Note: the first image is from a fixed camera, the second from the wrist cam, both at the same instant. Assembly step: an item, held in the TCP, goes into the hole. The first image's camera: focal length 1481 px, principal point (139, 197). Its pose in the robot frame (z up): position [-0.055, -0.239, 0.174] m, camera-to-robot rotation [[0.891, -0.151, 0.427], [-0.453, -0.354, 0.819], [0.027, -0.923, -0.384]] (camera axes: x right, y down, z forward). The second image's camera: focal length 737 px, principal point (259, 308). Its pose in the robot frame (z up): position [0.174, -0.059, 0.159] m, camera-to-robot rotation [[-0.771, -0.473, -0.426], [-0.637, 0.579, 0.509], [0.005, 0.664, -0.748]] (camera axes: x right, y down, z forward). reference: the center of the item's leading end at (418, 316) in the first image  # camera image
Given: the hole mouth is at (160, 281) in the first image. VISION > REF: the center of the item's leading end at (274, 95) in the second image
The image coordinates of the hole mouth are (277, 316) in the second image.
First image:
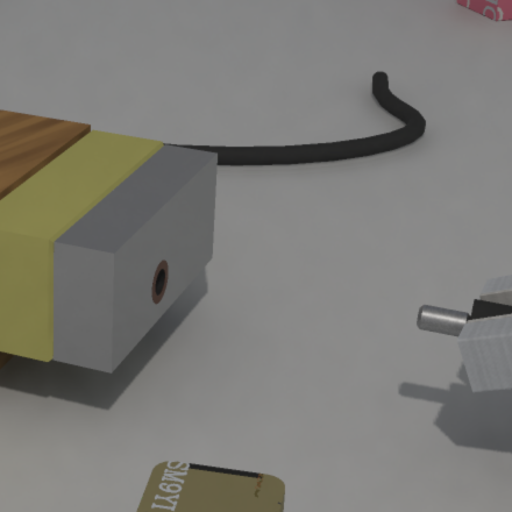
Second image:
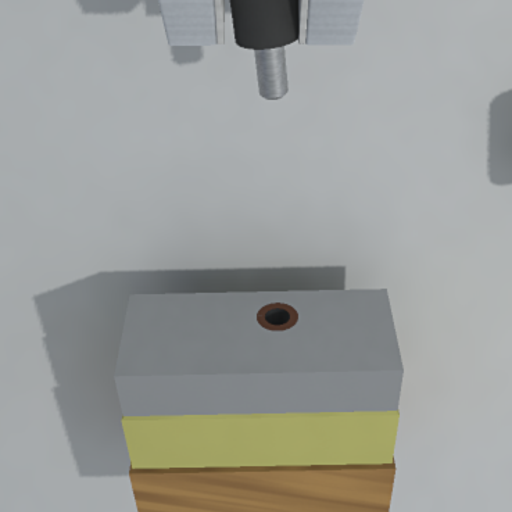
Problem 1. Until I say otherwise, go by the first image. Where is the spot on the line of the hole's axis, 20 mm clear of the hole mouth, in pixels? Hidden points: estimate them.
(242, 298)
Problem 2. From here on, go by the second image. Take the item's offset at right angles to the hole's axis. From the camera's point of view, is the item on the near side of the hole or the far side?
The near side.
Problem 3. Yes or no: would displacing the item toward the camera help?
No
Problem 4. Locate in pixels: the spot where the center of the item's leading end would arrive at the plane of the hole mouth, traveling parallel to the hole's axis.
(277, 328)
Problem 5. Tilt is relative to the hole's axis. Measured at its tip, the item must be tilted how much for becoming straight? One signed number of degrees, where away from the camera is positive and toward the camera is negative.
+2°
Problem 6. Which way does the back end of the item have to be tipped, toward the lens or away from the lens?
Toward the lens
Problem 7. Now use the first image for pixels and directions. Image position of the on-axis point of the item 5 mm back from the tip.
(441, 320)
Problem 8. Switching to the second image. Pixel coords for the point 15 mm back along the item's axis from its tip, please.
(265, 14)
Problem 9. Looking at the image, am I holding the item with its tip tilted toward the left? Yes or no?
No
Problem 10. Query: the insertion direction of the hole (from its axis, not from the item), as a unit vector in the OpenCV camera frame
[0.02, 0.75, 0.66]
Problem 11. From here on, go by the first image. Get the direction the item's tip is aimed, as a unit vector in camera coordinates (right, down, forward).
[-0.95, -0.17, 0.25]
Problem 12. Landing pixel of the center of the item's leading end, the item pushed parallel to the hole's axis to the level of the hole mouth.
(160, 265)
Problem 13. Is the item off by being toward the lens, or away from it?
Toward the lens, 1.7 mm.
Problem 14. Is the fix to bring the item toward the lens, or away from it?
Away from the lens, 1.7 mm.
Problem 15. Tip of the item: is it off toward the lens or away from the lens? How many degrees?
Toward the lens, 5°
